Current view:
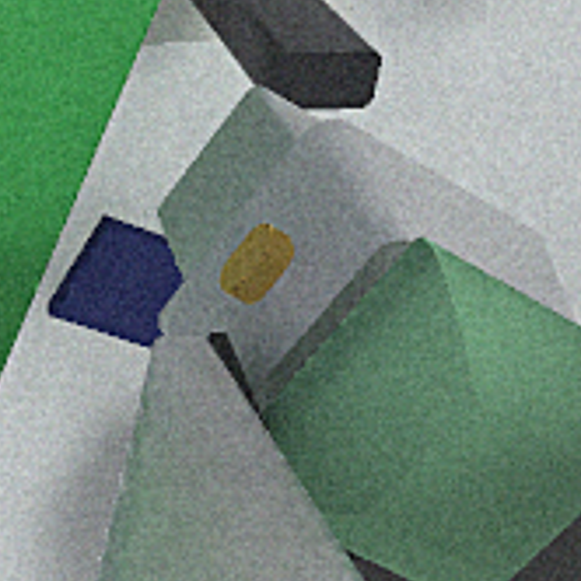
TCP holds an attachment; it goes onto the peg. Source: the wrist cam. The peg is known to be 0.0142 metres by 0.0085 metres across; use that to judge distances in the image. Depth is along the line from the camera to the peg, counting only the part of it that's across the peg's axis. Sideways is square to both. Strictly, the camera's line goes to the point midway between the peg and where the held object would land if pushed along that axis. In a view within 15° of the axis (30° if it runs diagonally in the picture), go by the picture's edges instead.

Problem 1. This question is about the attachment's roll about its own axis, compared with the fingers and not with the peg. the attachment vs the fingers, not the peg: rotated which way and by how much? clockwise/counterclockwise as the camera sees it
clockwise, 30.3°

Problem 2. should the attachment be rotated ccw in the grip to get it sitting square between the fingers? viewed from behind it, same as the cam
yes

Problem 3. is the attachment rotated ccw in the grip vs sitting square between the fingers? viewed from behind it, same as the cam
no

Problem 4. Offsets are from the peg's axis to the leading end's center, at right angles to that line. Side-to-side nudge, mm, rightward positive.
11.5 mm

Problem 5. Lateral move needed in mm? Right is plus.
11.5 mm

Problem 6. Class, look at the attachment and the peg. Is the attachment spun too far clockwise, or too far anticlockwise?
clockwise

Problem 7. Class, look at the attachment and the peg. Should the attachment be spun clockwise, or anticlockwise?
anticlockwise

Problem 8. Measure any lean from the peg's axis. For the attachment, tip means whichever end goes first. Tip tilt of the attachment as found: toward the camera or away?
As found, the tip is tilted 6.4° away from the camera.

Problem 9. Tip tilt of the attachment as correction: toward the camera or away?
As correction, the tip should be tilted 6.4° toward the camera.

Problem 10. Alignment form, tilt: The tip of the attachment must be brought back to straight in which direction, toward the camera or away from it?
The tip must be brought back 6.4° toward the camera.
